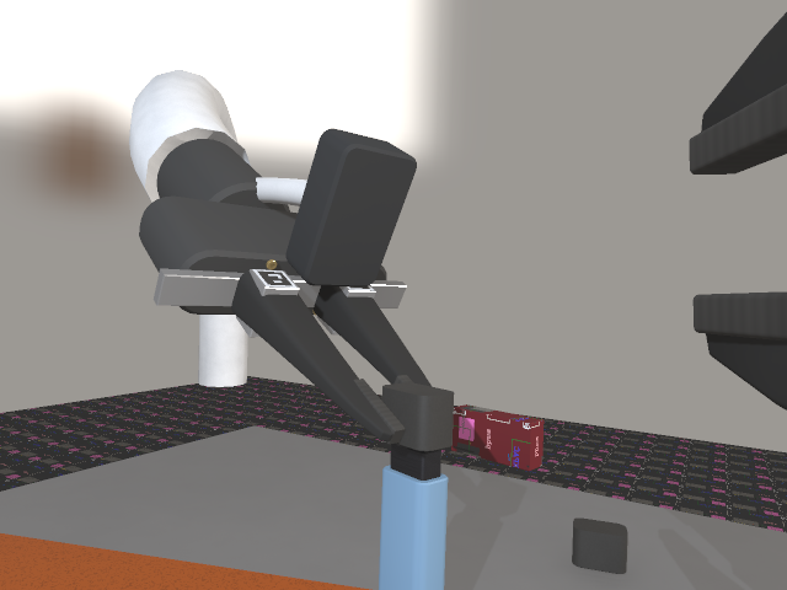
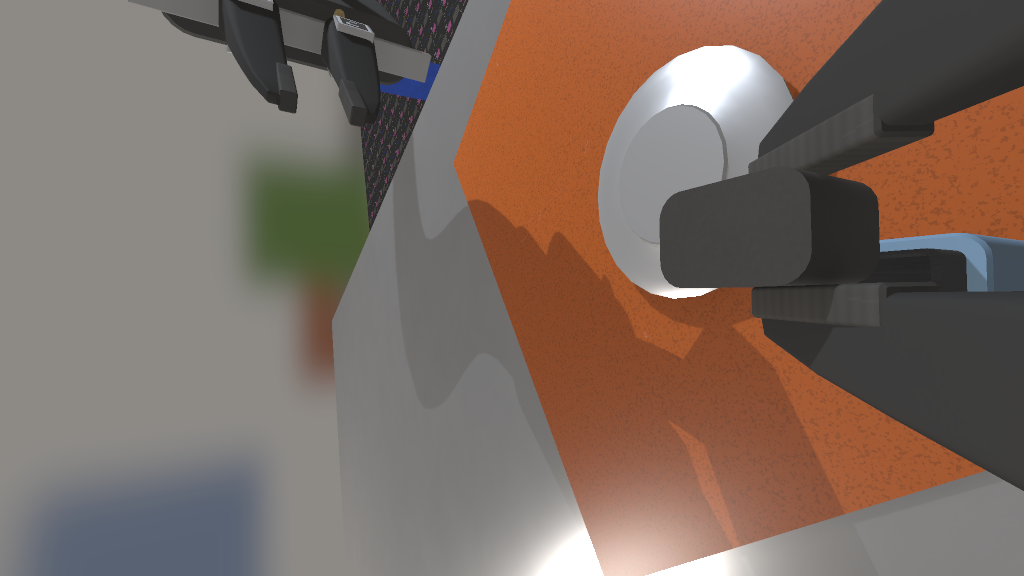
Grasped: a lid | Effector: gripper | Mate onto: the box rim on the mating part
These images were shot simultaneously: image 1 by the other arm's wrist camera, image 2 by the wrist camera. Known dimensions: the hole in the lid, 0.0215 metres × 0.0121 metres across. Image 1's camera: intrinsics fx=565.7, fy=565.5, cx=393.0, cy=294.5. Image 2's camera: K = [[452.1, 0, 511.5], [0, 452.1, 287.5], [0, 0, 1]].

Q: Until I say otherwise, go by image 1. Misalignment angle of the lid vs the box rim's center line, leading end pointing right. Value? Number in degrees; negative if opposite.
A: 0
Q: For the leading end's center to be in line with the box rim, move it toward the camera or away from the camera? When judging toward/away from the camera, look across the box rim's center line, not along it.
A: away
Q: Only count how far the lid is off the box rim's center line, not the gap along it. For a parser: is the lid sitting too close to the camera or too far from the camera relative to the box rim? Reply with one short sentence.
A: It is too close to the camera.
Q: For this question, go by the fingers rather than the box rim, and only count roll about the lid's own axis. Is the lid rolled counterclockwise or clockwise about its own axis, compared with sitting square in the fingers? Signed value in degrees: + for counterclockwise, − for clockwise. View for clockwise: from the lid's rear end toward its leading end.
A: 0
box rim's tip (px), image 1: (415, 446)
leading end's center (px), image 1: (415, 441)
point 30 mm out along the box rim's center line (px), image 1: (418, 370)
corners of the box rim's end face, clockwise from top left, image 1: (389, 443), (408, 439), (443, 450), (423, 454)
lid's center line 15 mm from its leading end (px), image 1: (417, 400)
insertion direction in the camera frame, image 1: [-0.04, 1.00, 0.00]
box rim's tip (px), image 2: (864, 283)
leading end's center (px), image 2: (792, 239)
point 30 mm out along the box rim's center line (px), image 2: (755, 284)
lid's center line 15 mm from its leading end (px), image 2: (740, 235)
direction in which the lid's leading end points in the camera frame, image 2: [0.88, -0.01, 0.48]
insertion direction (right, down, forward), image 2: [0.88, -0.01, 0.48]
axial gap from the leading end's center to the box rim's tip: 5.3 mm
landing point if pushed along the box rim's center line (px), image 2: (809, 240)
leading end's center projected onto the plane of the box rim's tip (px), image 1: (415, 455)
